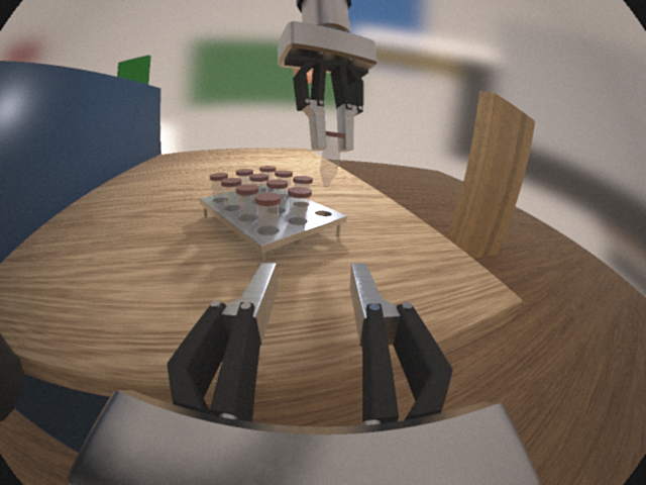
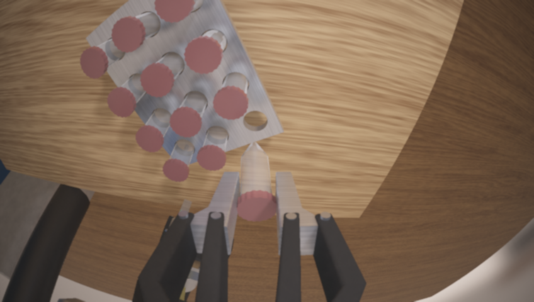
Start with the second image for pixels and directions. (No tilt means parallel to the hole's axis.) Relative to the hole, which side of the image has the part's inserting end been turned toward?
Left
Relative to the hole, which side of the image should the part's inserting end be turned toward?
Right
